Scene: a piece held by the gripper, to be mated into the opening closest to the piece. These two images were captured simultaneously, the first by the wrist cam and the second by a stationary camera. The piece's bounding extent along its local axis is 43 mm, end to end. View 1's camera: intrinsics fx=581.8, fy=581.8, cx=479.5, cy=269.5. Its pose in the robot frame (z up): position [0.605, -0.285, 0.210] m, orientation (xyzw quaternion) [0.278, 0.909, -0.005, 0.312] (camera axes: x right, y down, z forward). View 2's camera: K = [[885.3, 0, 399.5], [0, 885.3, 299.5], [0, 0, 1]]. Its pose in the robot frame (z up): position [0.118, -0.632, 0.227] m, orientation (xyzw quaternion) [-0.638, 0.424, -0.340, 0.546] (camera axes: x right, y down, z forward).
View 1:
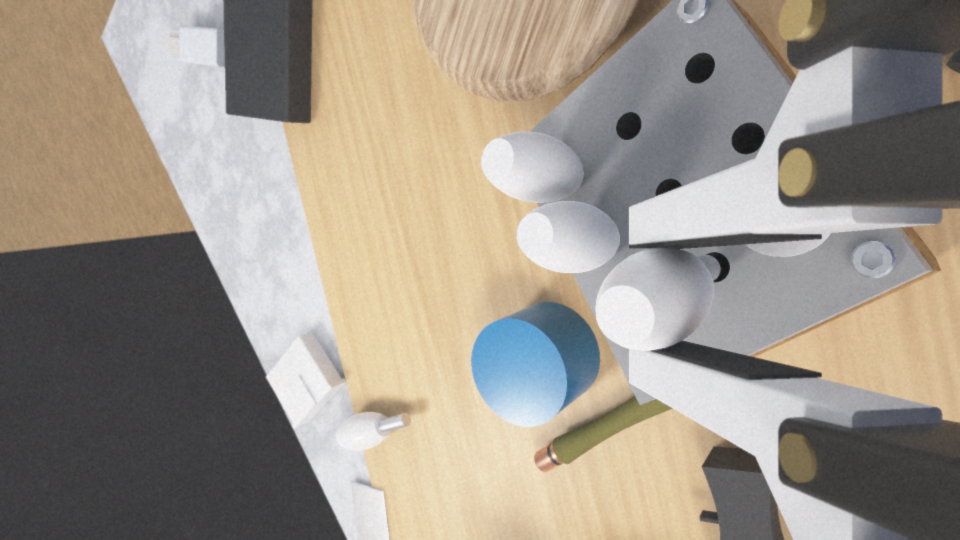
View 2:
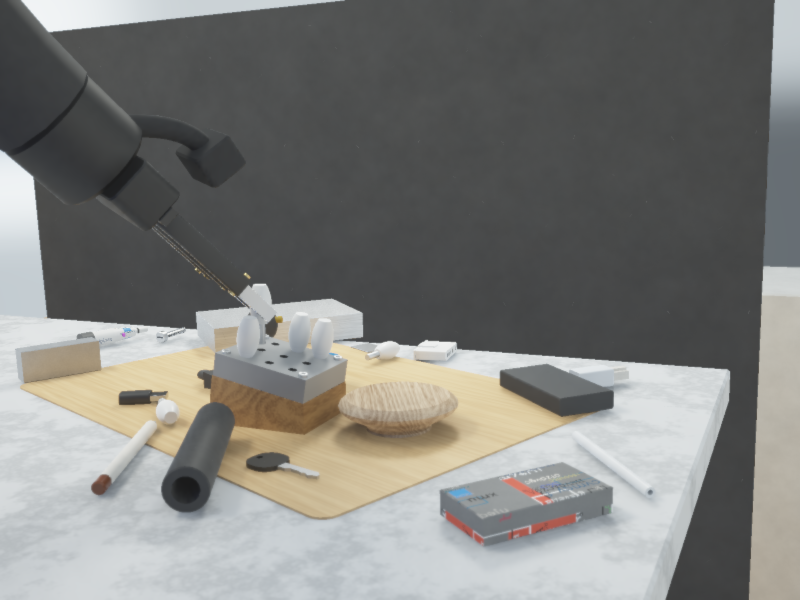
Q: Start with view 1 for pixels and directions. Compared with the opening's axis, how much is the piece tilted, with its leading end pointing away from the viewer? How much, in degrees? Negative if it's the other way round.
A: +4

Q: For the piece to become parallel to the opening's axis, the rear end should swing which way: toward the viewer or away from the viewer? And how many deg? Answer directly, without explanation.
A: 4 degrees away

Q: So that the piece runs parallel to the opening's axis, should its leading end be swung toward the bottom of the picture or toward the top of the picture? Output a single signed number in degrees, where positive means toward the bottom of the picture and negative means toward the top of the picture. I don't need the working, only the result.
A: +9

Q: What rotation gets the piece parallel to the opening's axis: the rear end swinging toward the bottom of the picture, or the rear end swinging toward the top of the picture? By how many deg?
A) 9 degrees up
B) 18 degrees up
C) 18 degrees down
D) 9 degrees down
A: A

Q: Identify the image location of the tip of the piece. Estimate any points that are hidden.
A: (706, 268)

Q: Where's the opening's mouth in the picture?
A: (714, 267)

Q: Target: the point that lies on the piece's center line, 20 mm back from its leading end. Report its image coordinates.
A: (674, 286)

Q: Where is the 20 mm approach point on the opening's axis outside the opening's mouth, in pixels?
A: (676, 267)

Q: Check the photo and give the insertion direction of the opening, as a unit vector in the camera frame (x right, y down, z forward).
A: [0.65, 0.00, 0.76]

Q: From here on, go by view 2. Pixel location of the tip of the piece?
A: (261, 343)

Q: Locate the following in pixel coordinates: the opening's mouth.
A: (261, 349)

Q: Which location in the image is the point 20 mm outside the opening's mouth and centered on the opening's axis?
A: (264, 323)

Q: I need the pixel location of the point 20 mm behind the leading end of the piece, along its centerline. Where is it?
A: (260, 316)

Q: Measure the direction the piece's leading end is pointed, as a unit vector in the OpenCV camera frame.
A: [0.01, 0.99, 0.16]

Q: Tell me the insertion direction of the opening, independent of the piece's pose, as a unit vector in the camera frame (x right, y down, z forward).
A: [-0.14, 0.96, 0.25]

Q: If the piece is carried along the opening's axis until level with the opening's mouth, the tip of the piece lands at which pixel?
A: (261, 349)

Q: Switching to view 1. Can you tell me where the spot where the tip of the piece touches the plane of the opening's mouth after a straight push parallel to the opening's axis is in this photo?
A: (713, 268)
